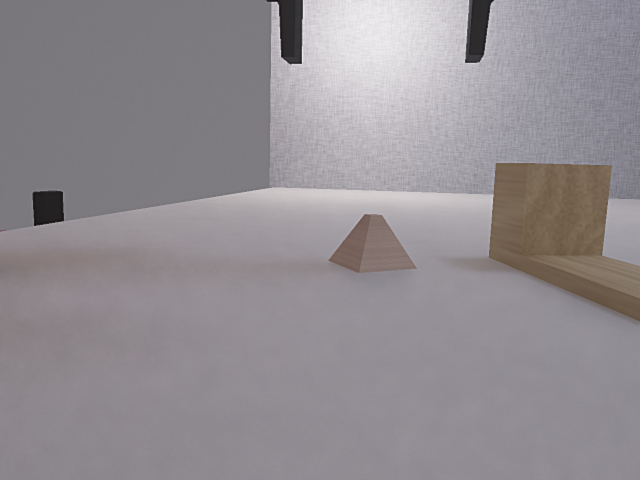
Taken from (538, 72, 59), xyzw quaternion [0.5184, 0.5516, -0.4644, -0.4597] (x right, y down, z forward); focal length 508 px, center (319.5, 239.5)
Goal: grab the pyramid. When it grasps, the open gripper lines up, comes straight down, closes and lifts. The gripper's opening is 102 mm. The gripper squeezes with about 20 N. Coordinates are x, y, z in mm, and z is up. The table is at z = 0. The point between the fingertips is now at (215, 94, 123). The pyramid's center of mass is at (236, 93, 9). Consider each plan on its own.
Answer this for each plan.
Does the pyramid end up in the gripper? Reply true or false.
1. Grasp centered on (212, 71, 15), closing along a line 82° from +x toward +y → false
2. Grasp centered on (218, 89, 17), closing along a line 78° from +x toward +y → false
